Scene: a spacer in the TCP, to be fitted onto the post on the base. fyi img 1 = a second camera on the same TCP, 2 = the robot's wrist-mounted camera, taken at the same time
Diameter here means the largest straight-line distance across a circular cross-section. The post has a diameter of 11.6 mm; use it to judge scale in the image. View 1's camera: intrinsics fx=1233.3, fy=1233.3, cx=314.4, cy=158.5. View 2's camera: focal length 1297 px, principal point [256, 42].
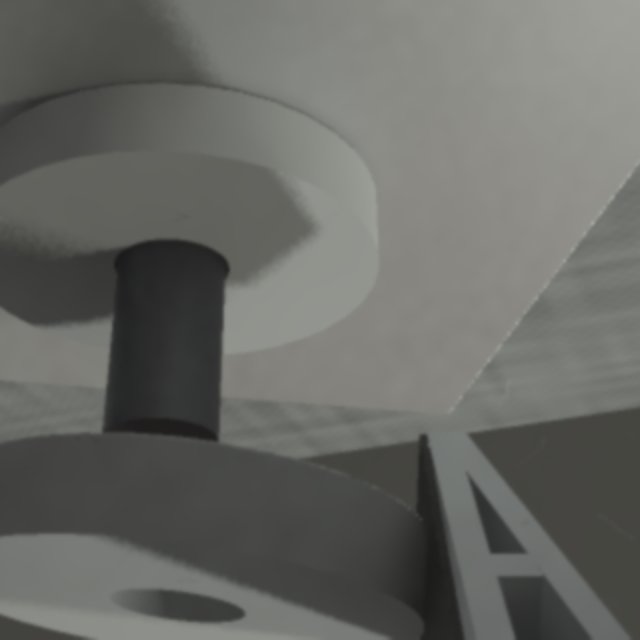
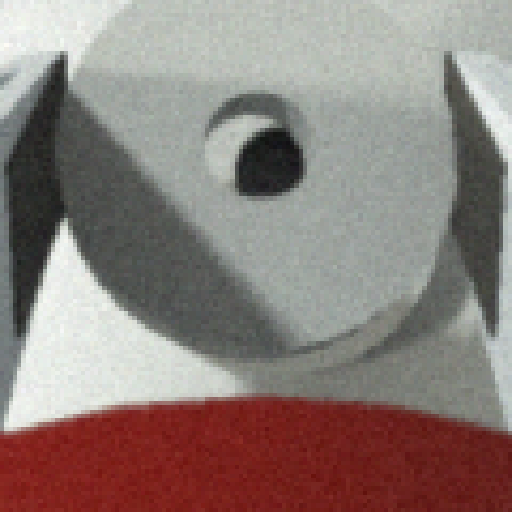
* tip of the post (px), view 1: [160, 440]
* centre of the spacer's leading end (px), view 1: [191, 516]
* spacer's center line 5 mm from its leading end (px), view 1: [183, 570]
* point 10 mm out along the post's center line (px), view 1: [153, 541]
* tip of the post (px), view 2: [281, 170]
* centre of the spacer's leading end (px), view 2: [252, 166]
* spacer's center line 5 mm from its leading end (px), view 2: [256, 153]
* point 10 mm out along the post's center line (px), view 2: [283, 147]
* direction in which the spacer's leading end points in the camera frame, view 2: [-0.10, 0.38, 0.92]
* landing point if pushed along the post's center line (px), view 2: [252, 183]
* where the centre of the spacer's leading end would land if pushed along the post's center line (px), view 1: [195, 433]
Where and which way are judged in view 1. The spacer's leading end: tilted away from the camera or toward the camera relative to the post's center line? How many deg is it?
toward, 2°
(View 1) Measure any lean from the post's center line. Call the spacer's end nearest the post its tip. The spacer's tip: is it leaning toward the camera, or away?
toward
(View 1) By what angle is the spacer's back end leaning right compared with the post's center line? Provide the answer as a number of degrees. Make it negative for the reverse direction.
-6
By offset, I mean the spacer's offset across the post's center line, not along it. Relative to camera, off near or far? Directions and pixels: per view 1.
Near
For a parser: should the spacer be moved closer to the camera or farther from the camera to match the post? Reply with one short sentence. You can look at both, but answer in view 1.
It should be moved farther from the camera.
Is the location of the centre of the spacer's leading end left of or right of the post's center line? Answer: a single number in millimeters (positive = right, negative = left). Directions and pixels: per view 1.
3
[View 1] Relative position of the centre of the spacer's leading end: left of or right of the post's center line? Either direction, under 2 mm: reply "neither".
right
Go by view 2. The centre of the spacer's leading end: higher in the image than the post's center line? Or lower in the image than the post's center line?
lower
